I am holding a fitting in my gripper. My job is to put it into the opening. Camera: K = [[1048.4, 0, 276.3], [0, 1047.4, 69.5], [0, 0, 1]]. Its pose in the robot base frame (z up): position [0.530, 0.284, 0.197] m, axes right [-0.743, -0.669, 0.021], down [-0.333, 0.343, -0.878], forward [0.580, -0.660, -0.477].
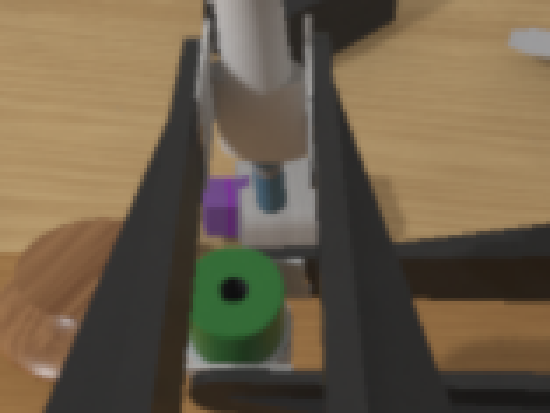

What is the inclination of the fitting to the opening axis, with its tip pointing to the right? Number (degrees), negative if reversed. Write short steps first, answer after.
Tip at [272, 202]
30 mm back along its center line: [255, 62]
If it were straight, that would be at [270, 82]
The difference has a component of 13.0 px to the left
At about 7.21 px/mm, that's 13.0 / 7.21 = 1.8 mm
Its tail end leans asin(1.8 / 30) = 3° that way, so its tip points to the right
Answer: +3
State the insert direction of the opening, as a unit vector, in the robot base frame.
[0.22, -0.29, -0.93]
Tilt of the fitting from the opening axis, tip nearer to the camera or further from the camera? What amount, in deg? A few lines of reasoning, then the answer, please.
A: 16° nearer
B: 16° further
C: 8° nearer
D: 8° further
If it were straight, the fitting would be seen about 33° from end-on
It's seen about 41° from end-on
Its tail end leans 41 - 33 = 8° further from the camera, so its tip points nearer to the camera
Answer: C
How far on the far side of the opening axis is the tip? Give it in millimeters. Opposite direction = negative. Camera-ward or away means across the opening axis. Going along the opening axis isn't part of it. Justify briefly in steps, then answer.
Tip at [272, 202], opening at [233, 289]
Gap along the axis ≈ 33.0 mm
Pushed straight in, it lands at [273, 300]
Its miss has a component of 13.0 px nearer to the camera
Scale that way ≈ 4.9 px/mm
Offset = 13.0 / 4.9 = 2.7 mm
Answer: -2.7
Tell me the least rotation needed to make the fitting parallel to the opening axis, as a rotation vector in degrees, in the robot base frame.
[-3, -8, 2]
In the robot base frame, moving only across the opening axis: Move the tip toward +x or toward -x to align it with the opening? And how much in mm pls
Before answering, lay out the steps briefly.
Move to the right ≈ -7.3 mm, along [-0.71, -0.71, 0.05]
Move further from the camera ≈ 2.6 mm, along [0.67, -0.65, 0.36]
x: -7.3 × -0.71 + 2.6 × 0.67 = 6.9 mm
Answer: 6.9 mm +x
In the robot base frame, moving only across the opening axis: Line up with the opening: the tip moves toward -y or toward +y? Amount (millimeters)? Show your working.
Move to the right ≈ -7.3 mm, along [-0.71, -0.71, 0.05]
Move further from the camera ≈ 2.6 mm, along [0.67, -0.65, 0.36]
y: -7.3 × -0.71 + 2.6 × -0.65 = 3.5 mm
Answer: 3.5 mm +y
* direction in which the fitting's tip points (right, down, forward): [0.07, 0.74, 0.67]
